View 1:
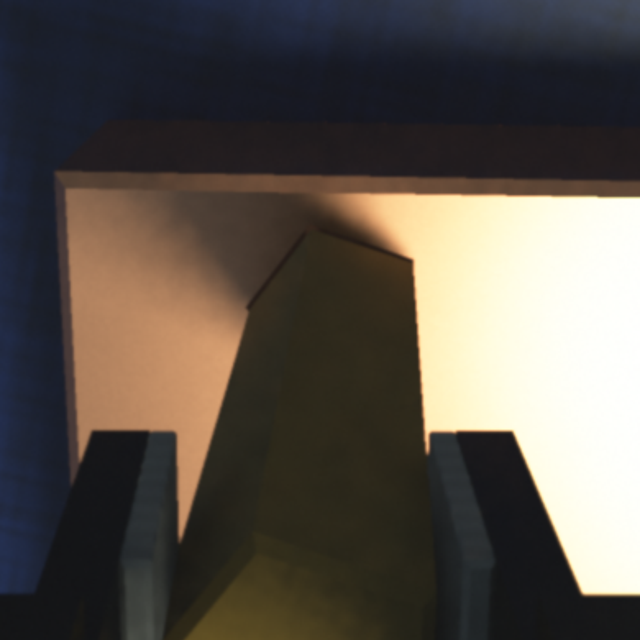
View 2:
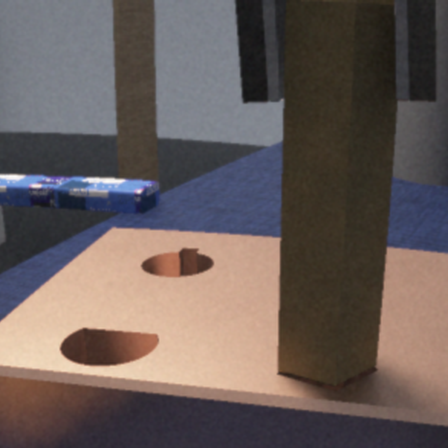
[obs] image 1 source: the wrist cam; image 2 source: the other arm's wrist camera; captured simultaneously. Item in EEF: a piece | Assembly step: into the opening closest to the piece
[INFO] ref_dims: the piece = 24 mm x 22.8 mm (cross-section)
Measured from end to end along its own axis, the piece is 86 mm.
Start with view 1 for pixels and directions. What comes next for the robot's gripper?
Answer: It's lined up and straight, so guide it straight in.
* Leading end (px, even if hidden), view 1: (339, 310)
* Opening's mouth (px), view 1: (337, 309)
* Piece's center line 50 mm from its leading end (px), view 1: (322, 471)
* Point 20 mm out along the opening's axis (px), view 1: (331, 362)
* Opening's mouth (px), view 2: (325, 364)
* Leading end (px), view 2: (324, 363)
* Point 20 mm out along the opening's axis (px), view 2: (329, 288)
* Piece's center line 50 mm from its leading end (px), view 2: (334, 160)
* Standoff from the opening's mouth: 0.2 mm
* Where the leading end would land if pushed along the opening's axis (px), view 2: (324, 364)
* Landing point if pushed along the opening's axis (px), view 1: (339, 309)
